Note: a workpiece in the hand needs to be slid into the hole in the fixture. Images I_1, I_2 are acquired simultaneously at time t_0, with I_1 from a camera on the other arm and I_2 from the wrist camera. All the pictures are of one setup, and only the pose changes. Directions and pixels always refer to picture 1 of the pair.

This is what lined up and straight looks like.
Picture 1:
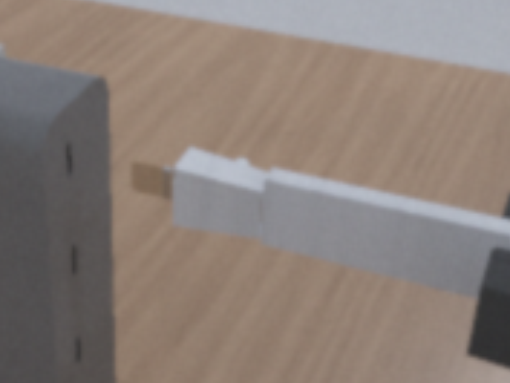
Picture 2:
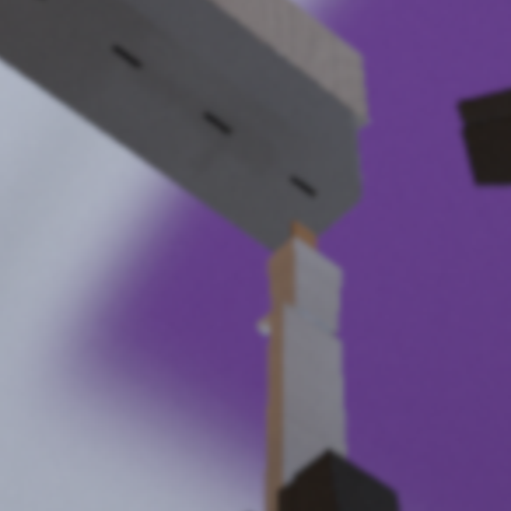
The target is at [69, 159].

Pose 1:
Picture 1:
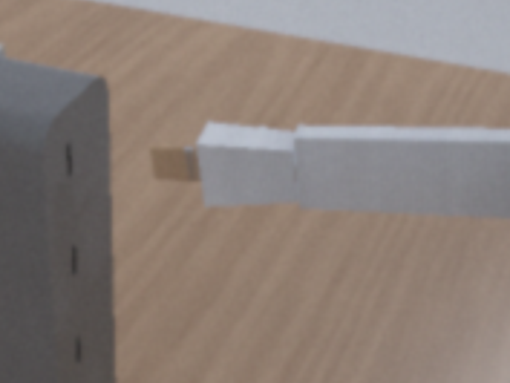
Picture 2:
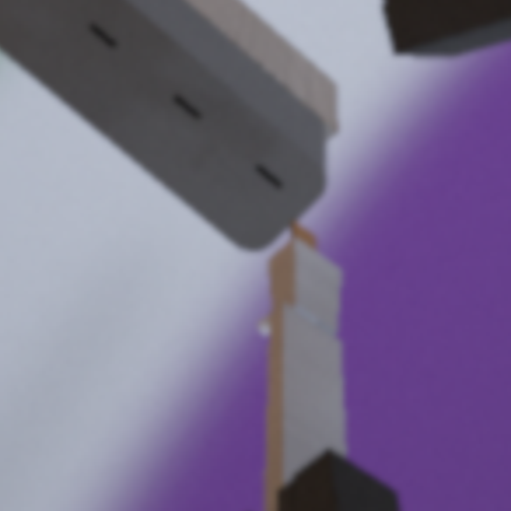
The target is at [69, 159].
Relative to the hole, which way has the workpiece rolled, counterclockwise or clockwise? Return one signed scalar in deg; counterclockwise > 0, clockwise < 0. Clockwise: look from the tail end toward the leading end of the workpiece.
0
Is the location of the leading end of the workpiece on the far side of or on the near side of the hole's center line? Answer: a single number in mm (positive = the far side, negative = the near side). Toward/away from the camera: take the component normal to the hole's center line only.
-5.4
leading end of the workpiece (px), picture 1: [153, 162]
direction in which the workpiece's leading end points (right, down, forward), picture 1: [-0.91, -0.03, 0.41]
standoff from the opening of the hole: 13.8 mm

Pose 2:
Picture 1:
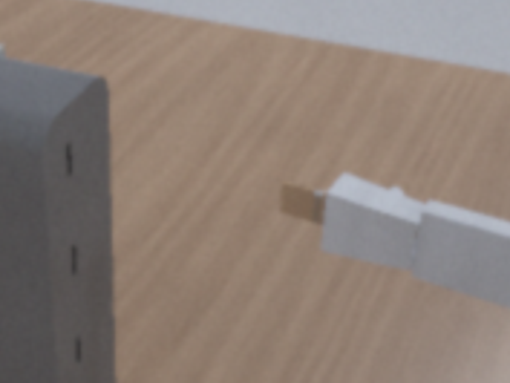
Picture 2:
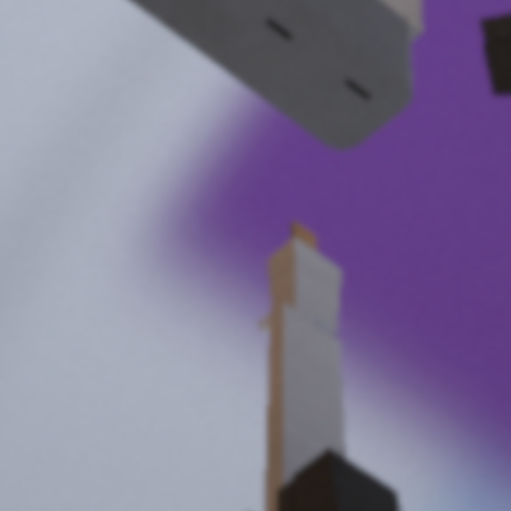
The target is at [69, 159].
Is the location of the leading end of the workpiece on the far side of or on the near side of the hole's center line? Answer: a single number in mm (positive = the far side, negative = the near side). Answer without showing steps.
7.2
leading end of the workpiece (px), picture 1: [282, 196]
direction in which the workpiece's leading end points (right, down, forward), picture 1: [-0.81, -0.27, 0.52]
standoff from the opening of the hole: 27.6 mm

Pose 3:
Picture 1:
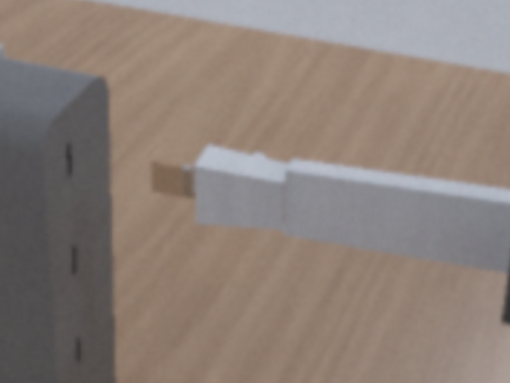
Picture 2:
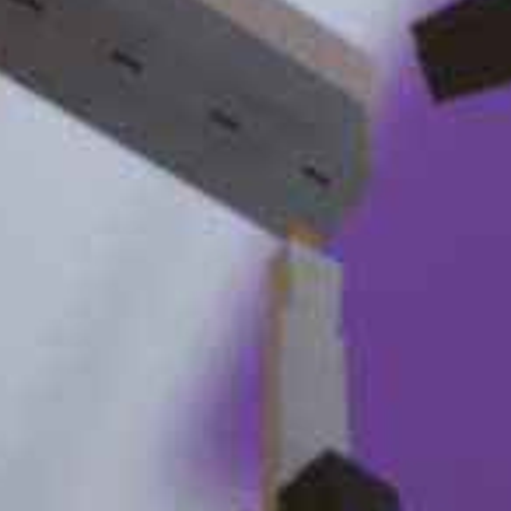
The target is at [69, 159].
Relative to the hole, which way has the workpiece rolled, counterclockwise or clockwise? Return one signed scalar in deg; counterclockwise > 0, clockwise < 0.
0
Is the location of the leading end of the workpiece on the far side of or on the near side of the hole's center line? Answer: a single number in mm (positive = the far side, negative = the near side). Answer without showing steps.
2.2
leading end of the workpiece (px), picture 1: [152, 176]
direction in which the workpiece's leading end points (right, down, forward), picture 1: [-0.90, -0.14, 0.40]
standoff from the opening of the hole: 11.3 mm
